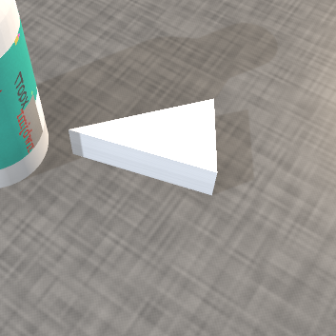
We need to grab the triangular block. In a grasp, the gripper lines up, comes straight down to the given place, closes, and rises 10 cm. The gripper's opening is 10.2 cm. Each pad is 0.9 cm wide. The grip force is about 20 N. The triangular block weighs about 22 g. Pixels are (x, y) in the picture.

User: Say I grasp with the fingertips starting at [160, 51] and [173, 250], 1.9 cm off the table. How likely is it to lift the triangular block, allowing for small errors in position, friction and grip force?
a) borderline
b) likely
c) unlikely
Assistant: a
